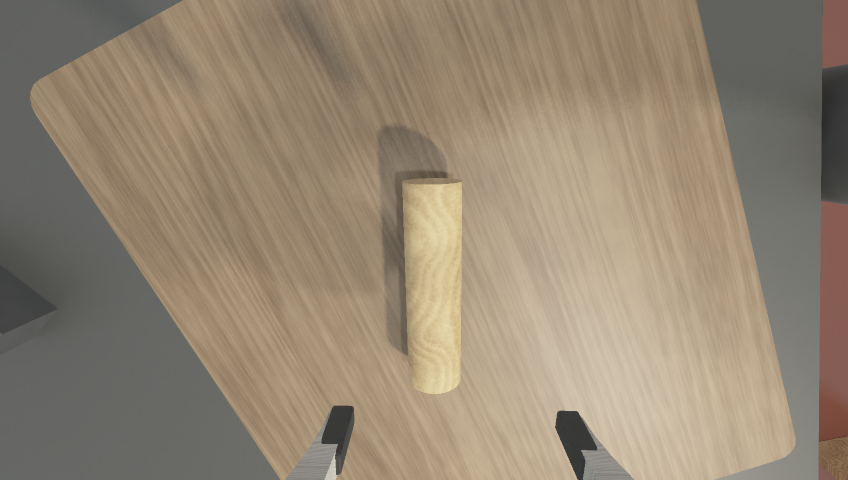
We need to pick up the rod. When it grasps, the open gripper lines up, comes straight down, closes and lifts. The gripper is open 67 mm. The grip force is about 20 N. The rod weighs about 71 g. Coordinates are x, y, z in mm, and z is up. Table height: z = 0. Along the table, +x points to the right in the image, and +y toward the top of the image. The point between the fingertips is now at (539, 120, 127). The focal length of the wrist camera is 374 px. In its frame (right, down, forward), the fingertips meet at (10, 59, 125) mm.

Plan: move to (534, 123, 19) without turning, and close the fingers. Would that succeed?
Yes.

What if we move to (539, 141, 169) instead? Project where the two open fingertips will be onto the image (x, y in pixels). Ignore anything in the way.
(311, 469) and (629, 477)

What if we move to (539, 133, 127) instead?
(352, 382) and (559, 387)
